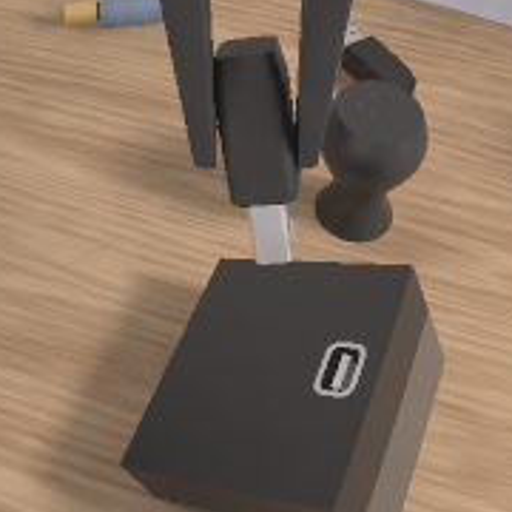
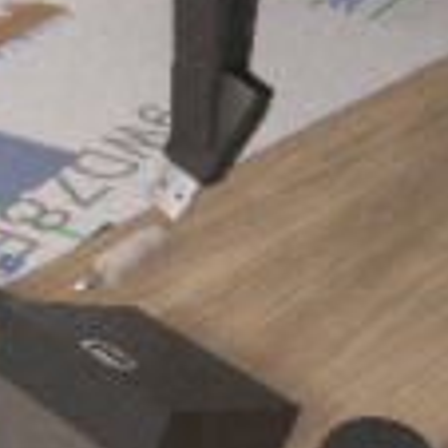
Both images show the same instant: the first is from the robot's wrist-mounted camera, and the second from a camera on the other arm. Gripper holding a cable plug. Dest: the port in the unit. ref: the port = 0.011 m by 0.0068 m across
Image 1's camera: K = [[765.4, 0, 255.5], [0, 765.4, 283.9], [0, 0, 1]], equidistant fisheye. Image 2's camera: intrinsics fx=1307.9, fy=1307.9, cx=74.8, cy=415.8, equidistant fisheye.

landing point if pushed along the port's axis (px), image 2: (110, 354)
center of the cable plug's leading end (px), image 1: (275, 249)
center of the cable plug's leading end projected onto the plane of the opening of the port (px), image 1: (337, 367)
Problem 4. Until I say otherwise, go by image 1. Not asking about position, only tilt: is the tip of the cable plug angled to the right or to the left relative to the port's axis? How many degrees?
left, 17°
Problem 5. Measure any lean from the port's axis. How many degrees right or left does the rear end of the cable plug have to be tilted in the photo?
17° left.
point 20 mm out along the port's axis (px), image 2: (136, 276)
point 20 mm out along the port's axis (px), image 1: (310, 311)
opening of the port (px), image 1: (340, 369)
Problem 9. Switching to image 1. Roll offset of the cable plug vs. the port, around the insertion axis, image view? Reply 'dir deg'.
ccw 20
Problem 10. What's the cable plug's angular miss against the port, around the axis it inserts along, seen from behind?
20 degrees counterclockwise
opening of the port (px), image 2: (108, 354)
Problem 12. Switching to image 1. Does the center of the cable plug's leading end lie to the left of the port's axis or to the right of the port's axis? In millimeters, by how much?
left, 0.4 mm
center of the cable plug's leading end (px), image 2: (165, 205)
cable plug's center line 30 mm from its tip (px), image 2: (233, 102)
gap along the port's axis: 37.6 mm
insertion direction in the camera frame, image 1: [0.37, 0.63, 0.69]
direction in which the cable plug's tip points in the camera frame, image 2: [-0.45, 0.67, 0.59]
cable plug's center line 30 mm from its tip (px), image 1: (252, 86)
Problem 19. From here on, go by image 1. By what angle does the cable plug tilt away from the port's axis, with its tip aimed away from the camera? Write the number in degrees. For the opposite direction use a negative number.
-11
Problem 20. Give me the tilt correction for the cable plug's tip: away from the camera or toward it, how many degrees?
Away from the camera, 11°
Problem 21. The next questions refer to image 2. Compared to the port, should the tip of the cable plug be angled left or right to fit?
Right.
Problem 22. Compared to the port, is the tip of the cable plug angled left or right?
Left.
